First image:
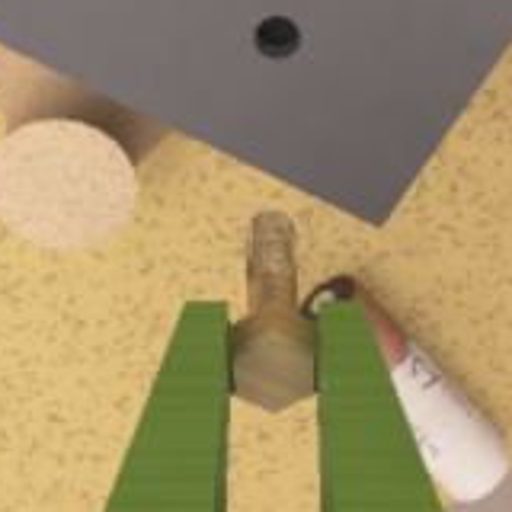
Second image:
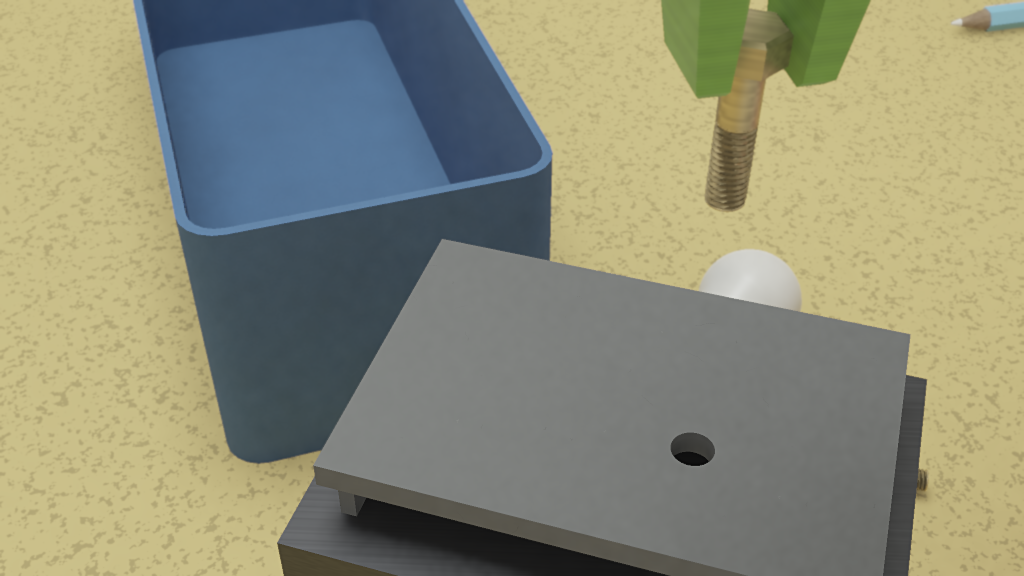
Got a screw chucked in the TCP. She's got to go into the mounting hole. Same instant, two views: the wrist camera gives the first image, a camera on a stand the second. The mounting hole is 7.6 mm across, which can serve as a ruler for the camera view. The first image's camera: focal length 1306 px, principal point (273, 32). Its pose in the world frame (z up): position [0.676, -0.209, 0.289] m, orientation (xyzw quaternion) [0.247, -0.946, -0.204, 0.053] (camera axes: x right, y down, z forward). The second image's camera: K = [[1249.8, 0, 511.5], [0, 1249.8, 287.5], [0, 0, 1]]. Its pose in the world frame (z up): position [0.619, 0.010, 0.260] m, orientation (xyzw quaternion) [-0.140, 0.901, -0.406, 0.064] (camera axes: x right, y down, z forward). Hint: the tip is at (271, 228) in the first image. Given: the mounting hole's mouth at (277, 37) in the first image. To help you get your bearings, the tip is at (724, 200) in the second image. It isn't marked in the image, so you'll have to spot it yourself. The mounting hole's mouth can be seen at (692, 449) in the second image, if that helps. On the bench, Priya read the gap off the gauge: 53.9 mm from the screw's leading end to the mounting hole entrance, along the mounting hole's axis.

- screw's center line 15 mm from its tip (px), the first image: (272, 301)
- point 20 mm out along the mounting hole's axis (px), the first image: (277, 94)
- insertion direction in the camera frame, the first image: [0.00, -0.41, 0.91]
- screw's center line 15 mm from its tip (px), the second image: (738, 110)
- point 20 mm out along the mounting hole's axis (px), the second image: (704, 365)
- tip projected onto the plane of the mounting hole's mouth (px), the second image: (689, 454)
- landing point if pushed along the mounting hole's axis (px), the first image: (271, 43)

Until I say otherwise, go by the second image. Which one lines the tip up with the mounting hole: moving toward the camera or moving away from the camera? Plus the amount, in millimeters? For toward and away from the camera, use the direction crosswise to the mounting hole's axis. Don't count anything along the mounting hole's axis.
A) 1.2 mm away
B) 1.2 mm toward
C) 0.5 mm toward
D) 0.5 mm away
A

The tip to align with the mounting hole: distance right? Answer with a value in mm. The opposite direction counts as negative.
0.4

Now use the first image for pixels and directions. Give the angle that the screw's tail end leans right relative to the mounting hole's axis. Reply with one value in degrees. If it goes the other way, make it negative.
1
